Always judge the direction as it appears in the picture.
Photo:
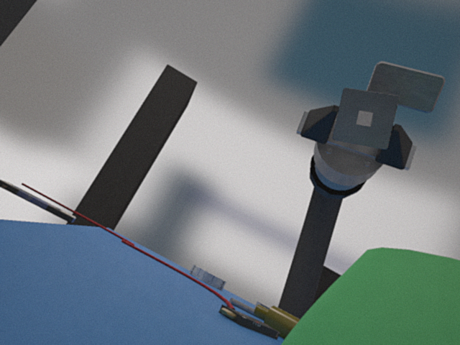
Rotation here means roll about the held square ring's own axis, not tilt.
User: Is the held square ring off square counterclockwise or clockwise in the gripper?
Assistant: counterclockwise
